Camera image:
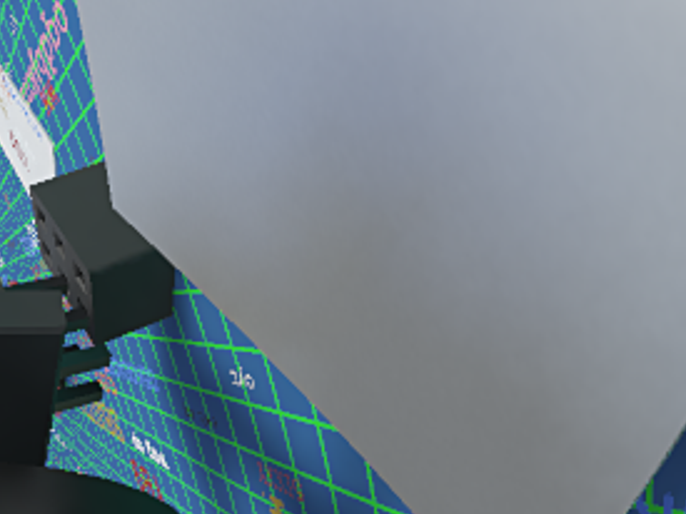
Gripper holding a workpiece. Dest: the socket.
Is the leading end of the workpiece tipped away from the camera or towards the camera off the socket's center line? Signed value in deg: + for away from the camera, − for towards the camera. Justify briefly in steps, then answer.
If it were straight, the workpiece would be seen about 78° from end-on
It's seen about 69° from end-on
Its rear end leans 78 - 69 = 9° towards the camera, so its leading end points away from the camera
Final answer: +9
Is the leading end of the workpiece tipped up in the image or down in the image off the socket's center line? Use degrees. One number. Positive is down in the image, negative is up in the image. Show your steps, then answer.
Leading end at [82, 336]
10 mm back along its center line: [42, 345]
If it were straight, that would be at [42, 351]
The difference has a component of 5.8 px up in the image
At about 4.3 px/mm, that's 5.8 / 4.3 = 1.3 mm
Its rear end leans asin(1.3 / 10) = 7° that way, so its leading end points down in the image
Final answer: +7
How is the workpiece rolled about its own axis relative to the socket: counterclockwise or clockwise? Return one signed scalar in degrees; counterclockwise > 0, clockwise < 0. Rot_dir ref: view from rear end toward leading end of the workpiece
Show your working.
Across its leading end, its midline runs from [60, 298] to [106, 378]
Matched to the socket, that would run from [60, 298] to [106, 378]
So it's rolled about 0°
Final answer: 0
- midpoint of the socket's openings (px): [61, 263]
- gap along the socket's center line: 2.8 mm
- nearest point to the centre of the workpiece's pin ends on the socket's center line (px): [51, 267]
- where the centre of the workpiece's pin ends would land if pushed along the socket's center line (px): [93, 332]
